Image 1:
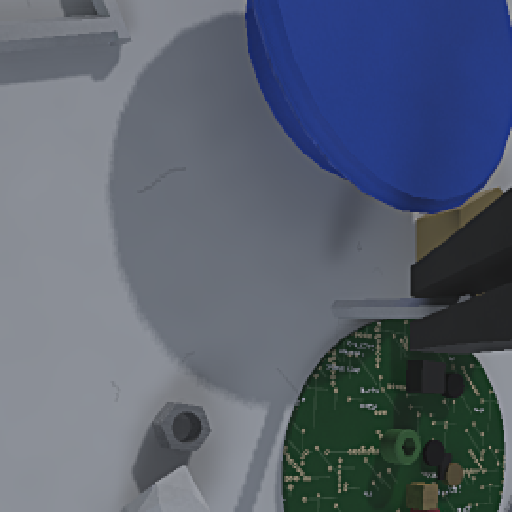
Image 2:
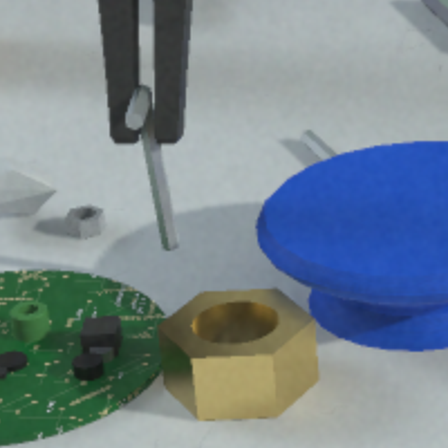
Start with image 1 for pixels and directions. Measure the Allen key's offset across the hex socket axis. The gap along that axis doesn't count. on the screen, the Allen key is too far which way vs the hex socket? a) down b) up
b
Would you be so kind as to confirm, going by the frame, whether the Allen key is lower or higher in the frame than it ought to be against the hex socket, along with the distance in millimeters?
Higher, 35 mm
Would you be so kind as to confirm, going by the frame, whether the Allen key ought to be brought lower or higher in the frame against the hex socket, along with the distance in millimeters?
Lower, 35 mm
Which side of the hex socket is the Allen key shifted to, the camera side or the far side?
The camera side, 25 mm.
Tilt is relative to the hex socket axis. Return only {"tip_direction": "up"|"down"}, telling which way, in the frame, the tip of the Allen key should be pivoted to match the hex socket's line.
{"tip_direction": "down"}
